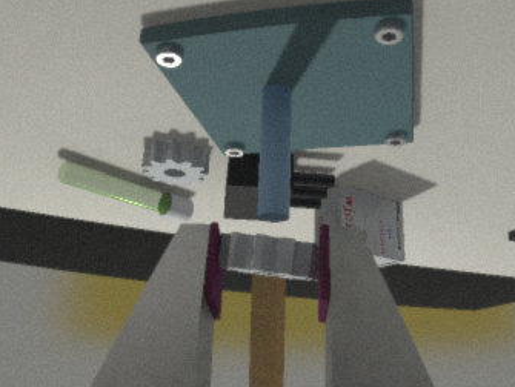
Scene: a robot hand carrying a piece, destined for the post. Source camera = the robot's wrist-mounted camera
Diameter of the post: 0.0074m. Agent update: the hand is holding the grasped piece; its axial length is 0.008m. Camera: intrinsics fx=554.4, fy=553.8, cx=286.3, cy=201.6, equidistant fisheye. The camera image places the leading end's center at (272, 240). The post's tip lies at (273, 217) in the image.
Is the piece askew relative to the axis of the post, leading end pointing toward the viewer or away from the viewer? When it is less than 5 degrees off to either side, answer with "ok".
toward

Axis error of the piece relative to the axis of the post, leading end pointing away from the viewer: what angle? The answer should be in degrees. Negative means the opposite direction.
-9

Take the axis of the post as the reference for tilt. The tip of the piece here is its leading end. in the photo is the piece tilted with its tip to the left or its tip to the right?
right

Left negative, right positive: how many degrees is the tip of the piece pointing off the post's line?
6°

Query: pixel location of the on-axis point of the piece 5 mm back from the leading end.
(269, 262)

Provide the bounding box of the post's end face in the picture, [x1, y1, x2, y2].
[257, 212, 289, 222]

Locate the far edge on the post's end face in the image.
(273, 222)

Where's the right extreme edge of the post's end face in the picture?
(289, 218)

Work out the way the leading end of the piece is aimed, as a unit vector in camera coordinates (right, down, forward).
[0.13, -0.98, 0.17]

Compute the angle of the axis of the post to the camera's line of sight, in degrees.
73

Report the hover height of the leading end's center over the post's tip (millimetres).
6

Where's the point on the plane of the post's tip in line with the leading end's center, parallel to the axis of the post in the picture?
(272, 216)

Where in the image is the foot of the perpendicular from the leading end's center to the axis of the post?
(272, 241)
